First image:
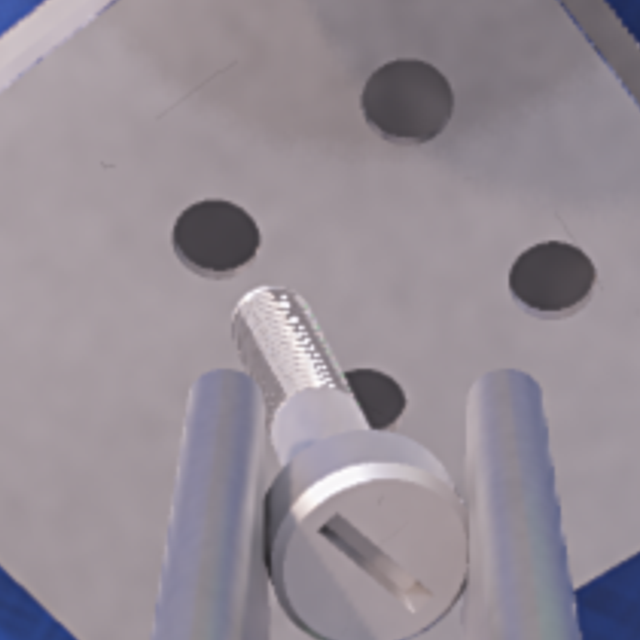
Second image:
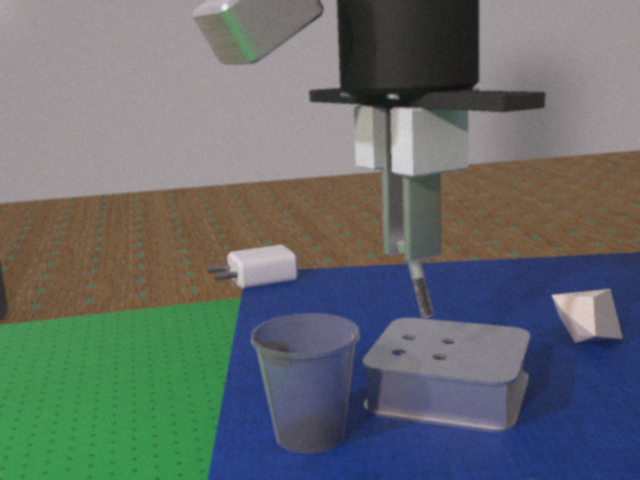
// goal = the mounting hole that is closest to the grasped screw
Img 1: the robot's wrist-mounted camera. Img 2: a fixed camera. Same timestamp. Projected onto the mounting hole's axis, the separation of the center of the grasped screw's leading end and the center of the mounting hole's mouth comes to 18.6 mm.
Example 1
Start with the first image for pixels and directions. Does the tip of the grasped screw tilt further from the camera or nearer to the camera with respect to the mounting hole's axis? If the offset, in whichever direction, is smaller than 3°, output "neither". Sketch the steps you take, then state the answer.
Tip at (271, 323)
30 mm back along its center line: (355, 514)
If it were straight, that would be at (234, 569)
The difference has a component of 65.8 px nearer to the camera
At about 14.61 px/mm, that's 65.8 / 14.61 = 4.5 mm
Its tail end leans asin(4.5 / 30) = 9° that way, so its tip points further from the camera
Answer: further
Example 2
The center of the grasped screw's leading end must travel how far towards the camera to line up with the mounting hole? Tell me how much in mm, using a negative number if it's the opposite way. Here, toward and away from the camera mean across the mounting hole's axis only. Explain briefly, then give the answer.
The first image: tip at (271, 323), mounting hole at (216, 239)
The second image: tip at (427, 315), mounting hole at (440, 356)
Let g be the gap along the axis, d the offset away from the first image's camera, and s the offset to the right in the first image
s ≈ 5.1 mm
In the first image it looks 4.9 mm out along the axis: 0.44 g + 0.9 d - 0.03 s = 4.9
In the second image it looks 18.2 mm out along the axis: 0.92 g + 0.19 d + 0.35 s = 18.2
Solving: g = 18.6 mm, d = -3.5 mm
Answer: -3.5
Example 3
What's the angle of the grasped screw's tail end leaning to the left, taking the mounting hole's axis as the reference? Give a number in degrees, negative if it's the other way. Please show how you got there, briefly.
Tip at (271, 323)
30 mm back along its center line: (355, 514)
If it were straight, that would be at (234, 569)
The difference has a component of 107.2 px to the right
At about 17.59 px/mm, that's 107.2 / 17.59 = 6.1 mm
Its tail end leans asin(6.1 / 30) = 12° that way, so its tip points to the left
Answer: -12
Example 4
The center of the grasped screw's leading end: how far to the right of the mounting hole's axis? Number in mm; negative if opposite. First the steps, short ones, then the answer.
Tip at (271, 323), mounting hole at (216, 239)
Gap along the axis ≈ 18.6 mm
Pushed straight in, it lands at (287, 213)
Its miss has a component of 65.1 px to the right
Scale that way ≈ 12.66 px/mm
Offset = 65.1 / 12.66 = 5.1 mm
Answer: 5.1
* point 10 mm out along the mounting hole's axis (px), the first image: (203, 297)
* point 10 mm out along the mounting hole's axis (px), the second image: (439, 336)
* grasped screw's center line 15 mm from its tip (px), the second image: (419, 283)
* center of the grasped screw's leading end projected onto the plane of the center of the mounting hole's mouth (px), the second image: (427, 354)
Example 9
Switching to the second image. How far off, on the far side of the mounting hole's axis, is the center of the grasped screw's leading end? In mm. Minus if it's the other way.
2.9
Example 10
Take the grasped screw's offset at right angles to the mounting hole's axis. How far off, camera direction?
2.9 mm too far from the camera.
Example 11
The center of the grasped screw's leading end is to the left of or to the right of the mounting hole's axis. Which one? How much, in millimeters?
5.4 mm left
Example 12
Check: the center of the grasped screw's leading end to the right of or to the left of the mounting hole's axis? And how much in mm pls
5.4 mm left
